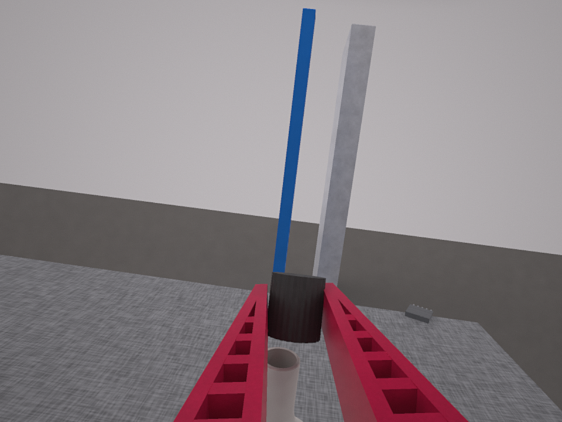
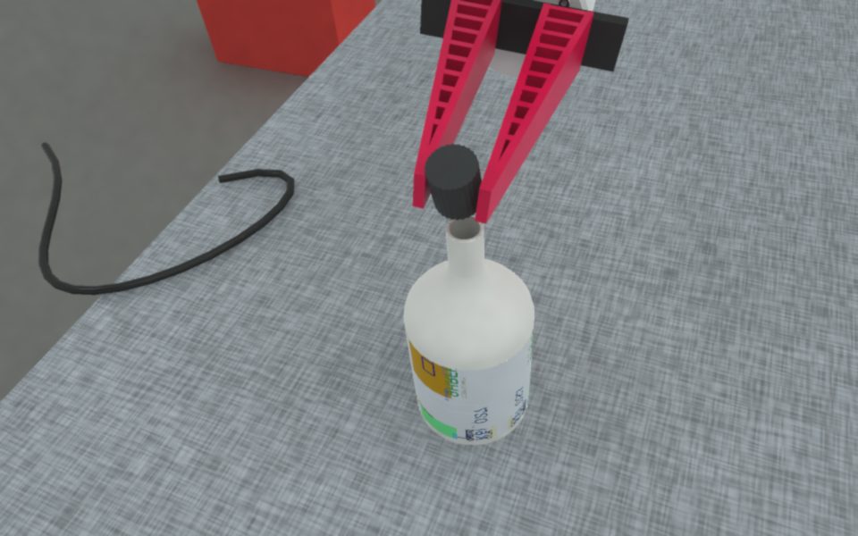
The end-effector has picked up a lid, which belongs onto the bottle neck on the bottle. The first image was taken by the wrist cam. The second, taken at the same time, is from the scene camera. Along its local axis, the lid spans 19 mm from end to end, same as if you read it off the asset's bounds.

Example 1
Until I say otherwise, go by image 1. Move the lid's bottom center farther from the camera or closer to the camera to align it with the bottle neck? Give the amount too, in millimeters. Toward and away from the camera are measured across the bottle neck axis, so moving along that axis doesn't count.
Farther, 4 mm
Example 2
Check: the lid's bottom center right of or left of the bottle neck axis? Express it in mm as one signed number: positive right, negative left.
3
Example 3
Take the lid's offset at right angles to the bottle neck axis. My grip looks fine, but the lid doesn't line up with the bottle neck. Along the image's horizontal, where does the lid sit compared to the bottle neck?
To the right of it.
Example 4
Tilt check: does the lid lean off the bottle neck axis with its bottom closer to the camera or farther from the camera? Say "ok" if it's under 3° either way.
Closer
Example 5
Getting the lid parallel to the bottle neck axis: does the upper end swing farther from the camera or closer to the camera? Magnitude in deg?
Closer, 18°
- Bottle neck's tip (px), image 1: [280, 357]
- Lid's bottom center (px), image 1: [292, 336]
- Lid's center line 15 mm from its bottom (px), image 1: [297, 287]
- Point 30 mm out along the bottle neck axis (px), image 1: [290, 271]
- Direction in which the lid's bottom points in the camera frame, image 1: [-0.11, 0.99, -0.13]
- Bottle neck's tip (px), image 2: [464, 228]
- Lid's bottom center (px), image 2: [458, 198]
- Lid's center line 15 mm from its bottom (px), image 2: [453, 173]
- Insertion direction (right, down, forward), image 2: [0.07, 0.67, 0.74]
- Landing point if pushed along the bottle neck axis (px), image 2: [459, 219]
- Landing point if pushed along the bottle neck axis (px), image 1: [288, 365]
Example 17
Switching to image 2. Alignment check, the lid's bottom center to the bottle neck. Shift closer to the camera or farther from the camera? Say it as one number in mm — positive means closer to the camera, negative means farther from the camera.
4
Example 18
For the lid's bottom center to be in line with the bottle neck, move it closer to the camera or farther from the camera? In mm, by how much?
Closer, 4 mm
